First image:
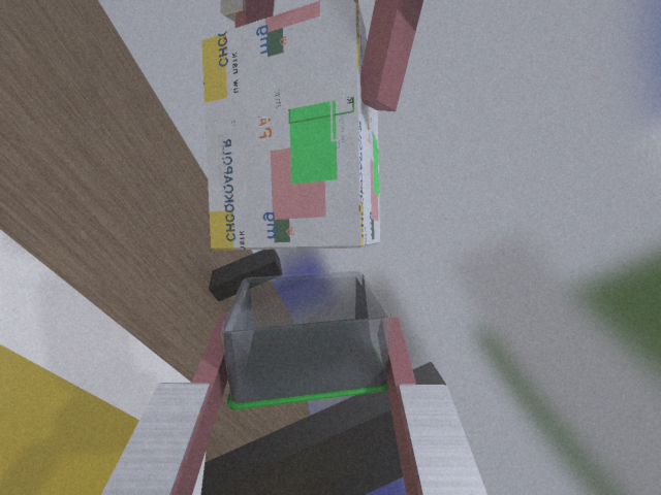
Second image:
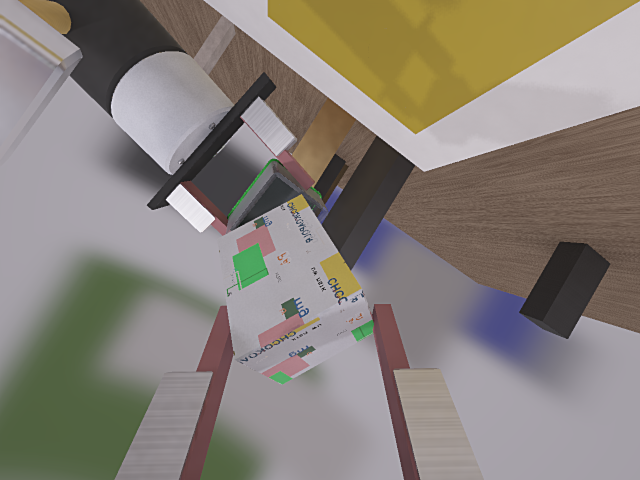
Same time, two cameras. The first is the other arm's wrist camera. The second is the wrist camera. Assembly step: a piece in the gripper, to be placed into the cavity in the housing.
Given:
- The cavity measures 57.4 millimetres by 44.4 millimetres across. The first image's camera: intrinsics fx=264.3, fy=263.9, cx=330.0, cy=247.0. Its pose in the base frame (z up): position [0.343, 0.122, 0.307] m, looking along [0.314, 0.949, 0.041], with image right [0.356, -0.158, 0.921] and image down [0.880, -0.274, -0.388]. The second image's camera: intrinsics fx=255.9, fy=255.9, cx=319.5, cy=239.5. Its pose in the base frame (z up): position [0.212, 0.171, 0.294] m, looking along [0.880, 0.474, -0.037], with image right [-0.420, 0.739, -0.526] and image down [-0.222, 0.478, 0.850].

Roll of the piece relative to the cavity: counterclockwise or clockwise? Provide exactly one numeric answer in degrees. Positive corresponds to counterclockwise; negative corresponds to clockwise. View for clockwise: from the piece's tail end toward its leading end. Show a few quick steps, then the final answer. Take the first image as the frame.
Across its leading end, its midline runs from [248, 247] to [370, 245]
Matched to the cavity, that would run from [236, 248] to [368, 244]
So it's rolled about 26° clockwise
=> -26
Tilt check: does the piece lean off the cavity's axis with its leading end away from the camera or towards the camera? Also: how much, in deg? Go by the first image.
Towards, 14 degrees
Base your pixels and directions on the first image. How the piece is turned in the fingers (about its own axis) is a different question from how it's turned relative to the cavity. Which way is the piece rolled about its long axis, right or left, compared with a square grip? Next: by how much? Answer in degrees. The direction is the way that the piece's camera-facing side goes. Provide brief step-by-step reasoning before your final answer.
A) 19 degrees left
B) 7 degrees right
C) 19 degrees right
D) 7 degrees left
Across its leading end, its midline runs from [248, 247] to [370, 245]
Square in the fingers, that would run from [262, 246] to [362, 246]
So it's rolled about 19° right
=> C
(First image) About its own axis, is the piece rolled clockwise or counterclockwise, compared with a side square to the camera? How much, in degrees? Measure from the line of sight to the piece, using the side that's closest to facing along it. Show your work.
Across its leading end, its midline runs from [248, 247] to [370, 245]
Square to the camera, that would run from [236, 248] to [369, 244]
So it's rolled about 24° clockwise
=> Clockwise, 24 degrees
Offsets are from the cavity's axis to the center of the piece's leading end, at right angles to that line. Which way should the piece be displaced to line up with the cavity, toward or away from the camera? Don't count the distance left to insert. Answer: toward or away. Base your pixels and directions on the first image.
away
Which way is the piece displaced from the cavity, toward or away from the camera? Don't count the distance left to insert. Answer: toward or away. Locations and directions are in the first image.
toward
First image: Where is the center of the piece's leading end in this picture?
[304, 246]
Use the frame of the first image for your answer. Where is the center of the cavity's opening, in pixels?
[306, 295]
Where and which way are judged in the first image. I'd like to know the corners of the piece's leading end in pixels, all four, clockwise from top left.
[214, 250], [272, 245], [378, 243], [359, 248]
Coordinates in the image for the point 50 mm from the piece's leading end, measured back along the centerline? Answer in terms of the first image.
[301, 125]
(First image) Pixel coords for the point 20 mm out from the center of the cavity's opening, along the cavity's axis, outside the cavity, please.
[304, 253]
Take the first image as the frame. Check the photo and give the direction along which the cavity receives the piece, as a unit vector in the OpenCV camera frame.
[0.01, 0.96, 0.28]
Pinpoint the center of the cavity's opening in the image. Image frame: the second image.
[277, 225]
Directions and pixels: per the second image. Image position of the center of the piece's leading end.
[275, 238]
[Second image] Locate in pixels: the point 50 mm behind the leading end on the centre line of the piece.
[298, 297]
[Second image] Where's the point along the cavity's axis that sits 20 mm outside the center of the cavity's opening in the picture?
[279, 238]
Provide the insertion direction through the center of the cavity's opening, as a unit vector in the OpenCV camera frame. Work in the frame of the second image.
[-0.21, -0.51, 0.84]
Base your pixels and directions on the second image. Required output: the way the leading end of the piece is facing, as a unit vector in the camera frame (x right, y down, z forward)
[-0.37, -0.62, 0.69]
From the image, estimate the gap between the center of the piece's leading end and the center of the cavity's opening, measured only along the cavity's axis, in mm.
24.3 mm
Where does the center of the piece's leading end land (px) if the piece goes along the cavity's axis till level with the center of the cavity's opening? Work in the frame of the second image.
[273, 222]
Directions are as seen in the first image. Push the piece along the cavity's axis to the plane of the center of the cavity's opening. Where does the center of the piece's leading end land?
[306, 299]
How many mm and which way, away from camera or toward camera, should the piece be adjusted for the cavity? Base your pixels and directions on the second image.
2.9 mm away from the camera.
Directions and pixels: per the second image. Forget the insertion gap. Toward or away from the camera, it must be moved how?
Away from the camera
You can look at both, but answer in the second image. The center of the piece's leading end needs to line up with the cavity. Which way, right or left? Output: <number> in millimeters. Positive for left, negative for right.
-3.1
